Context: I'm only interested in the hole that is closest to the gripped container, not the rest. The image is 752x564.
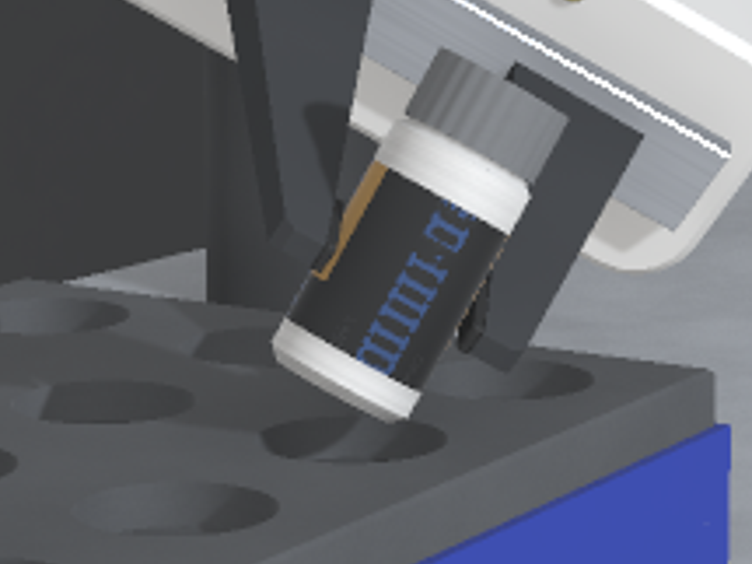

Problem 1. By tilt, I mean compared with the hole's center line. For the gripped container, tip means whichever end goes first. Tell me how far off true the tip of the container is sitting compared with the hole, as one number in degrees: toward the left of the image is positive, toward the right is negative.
29°
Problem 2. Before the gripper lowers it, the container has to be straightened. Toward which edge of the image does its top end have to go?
Left
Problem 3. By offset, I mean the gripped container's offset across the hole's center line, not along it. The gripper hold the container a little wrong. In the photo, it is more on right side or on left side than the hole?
Left side
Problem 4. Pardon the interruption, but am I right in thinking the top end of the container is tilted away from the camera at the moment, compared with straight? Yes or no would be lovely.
Yes
